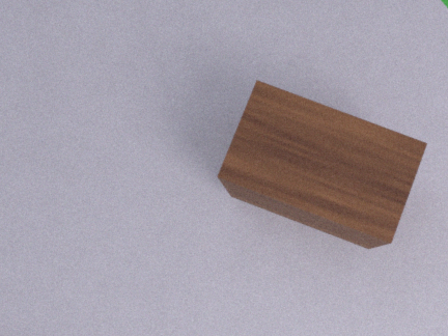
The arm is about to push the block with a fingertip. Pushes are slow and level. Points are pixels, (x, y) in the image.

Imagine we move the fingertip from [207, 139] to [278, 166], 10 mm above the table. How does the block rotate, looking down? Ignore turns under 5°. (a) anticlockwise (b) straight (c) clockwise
b
